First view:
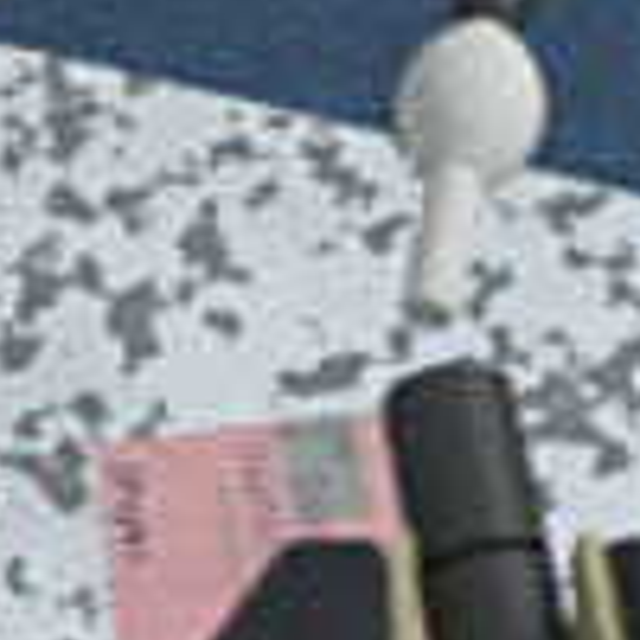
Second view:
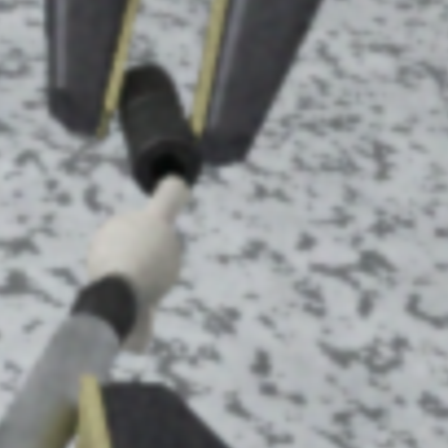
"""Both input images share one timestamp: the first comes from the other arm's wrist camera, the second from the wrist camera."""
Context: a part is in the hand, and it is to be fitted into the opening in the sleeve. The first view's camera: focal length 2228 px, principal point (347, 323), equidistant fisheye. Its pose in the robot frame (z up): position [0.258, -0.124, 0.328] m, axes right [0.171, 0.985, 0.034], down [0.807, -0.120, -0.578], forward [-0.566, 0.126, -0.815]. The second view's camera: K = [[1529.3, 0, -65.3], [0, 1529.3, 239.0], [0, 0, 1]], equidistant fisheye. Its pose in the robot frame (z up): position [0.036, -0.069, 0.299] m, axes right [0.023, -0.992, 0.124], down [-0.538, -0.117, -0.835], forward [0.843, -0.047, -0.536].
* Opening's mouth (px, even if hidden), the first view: (445, 391)
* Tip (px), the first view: (427, 314)
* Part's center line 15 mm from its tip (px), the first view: (465, 128)
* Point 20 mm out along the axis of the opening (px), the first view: (386, 122)
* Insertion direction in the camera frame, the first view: [0.17, 0.85, -0.49]
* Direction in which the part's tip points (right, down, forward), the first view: [-0.19, 0.81, -0.55]
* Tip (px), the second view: (174, 191)
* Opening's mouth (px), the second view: (167, 169)
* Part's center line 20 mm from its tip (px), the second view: (126, 275)
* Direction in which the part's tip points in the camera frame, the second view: [0.37, -0.44, 0.82]
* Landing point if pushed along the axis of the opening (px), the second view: (167, 170)
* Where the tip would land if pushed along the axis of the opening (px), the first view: (443, 392)
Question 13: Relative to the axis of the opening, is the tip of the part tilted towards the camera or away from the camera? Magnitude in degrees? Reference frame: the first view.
8° towards
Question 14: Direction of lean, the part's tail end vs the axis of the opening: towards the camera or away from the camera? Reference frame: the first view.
Away
